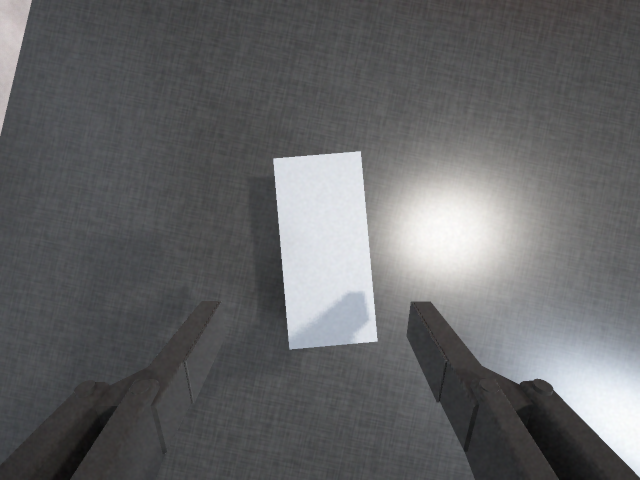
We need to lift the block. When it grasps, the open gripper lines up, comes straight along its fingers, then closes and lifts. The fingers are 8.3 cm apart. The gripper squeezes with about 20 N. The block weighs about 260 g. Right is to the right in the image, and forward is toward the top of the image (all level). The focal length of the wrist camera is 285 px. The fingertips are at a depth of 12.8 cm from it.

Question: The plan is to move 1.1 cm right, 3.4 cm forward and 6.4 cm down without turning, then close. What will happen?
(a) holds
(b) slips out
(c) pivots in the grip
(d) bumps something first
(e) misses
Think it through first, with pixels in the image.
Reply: Open fingertips: (270, 243) and (393, 243)
Their height above the table: 2.4 cm
Way in: clear.
The fingers overlap it by 2.9 cm from their tips.
Width at the pads: 5.3 cm
Once gripped, the pads press on it head-on.
Weight: about 260 g
Center of mass: (324, 249)
The pads can hold that.
Answer: a
